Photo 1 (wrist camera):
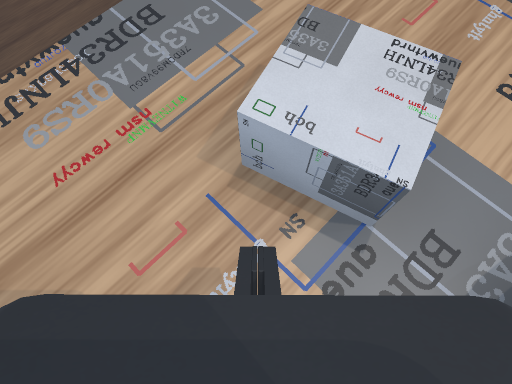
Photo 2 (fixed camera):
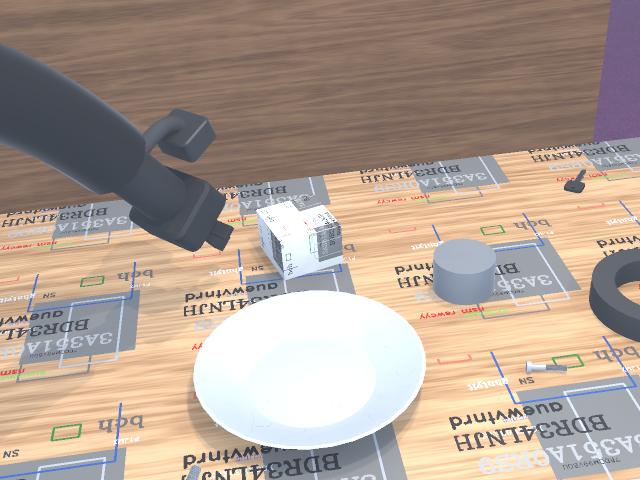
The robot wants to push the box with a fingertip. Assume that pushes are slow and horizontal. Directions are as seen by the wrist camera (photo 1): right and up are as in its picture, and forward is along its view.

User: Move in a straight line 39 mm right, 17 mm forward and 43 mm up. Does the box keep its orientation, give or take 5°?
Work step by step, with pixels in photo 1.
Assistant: The push goes from (257, 268) to (358, 145).
In photo 1, it goes mostly up.
The center of mass is at (340, 118). Projected to the push's height, it's at (350, 92).
The push's line passes right of the center of mass.
Pushing up, right of the center of mass, turns it counterclockwise.
Answer: No.
